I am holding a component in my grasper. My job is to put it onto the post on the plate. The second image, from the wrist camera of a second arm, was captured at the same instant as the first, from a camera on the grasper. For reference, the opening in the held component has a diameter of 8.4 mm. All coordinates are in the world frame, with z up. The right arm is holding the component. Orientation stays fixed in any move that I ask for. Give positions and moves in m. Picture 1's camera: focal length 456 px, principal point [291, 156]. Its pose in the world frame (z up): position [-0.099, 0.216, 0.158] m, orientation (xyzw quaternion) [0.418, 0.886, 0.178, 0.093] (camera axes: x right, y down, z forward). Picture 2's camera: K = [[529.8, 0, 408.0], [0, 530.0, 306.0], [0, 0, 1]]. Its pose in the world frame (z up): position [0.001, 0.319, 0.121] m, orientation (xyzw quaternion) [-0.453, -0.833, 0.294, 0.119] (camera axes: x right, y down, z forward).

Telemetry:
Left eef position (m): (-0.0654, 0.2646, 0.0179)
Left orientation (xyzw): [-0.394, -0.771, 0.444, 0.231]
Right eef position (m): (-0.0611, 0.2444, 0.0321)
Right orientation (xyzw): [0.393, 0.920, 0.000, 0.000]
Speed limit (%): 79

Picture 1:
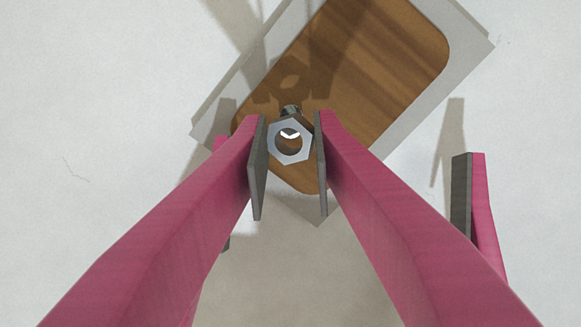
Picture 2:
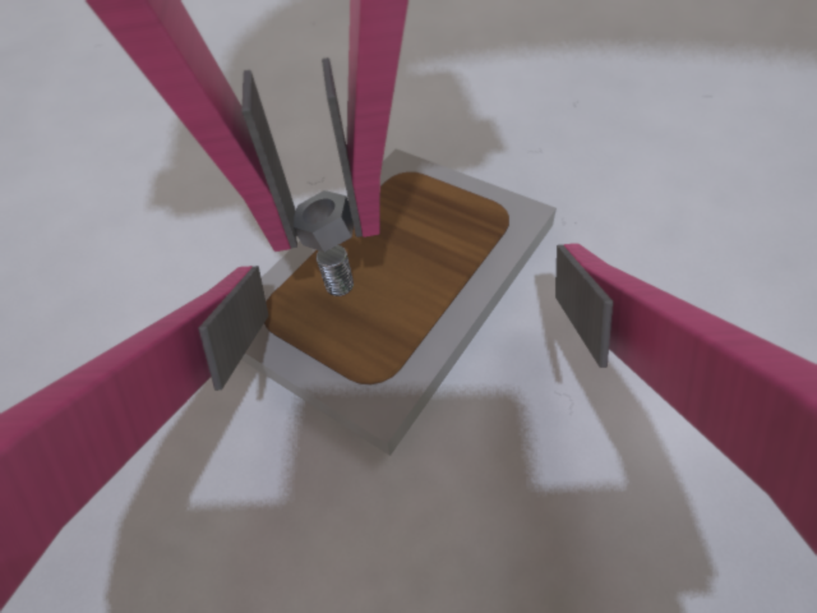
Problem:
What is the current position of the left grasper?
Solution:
(-0.0654, 0.2646, 0.0179)
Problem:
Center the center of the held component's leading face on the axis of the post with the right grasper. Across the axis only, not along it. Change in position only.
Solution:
(0.0010, -0.0007, 0.0000)
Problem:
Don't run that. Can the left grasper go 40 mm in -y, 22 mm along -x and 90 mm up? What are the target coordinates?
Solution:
(-0.0874, 0.2246, 0.1079)
